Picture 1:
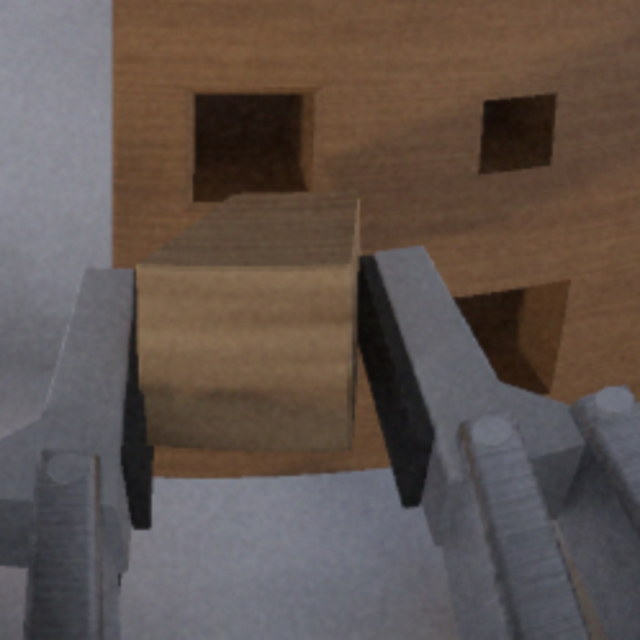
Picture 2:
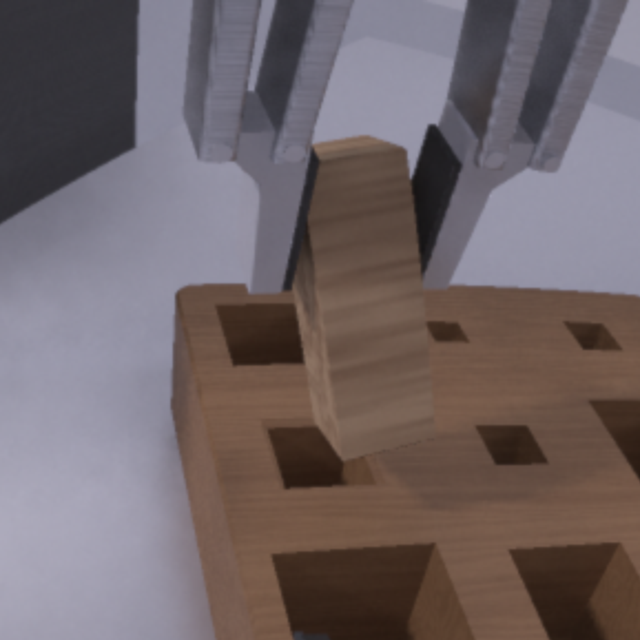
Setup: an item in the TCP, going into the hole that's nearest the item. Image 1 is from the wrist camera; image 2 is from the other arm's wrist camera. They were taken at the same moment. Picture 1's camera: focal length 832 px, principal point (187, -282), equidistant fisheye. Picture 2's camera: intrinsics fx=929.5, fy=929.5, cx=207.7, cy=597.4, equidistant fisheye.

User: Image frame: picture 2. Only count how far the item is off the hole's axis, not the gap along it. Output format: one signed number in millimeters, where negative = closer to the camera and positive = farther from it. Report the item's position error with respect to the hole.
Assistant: -11.9
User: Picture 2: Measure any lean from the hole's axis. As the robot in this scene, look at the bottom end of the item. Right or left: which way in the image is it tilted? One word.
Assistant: right
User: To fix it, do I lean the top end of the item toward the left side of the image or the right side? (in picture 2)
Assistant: Right side
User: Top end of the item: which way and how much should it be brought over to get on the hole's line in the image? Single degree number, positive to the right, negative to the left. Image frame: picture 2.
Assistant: 17°
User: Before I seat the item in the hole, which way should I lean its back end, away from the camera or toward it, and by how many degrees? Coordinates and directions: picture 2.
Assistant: Toward the camera, by 10 degrees.
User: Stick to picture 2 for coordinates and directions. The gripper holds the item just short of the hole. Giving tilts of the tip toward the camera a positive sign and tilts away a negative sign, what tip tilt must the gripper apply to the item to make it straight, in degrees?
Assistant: -10°
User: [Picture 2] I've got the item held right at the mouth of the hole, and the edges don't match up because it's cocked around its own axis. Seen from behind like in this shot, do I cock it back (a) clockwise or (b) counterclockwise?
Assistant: a
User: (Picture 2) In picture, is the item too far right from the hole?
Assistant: Yes
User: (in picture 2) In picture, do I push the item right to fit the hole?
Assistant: No
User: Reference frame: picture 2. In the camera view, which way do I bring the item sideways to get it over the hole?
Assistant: To the left
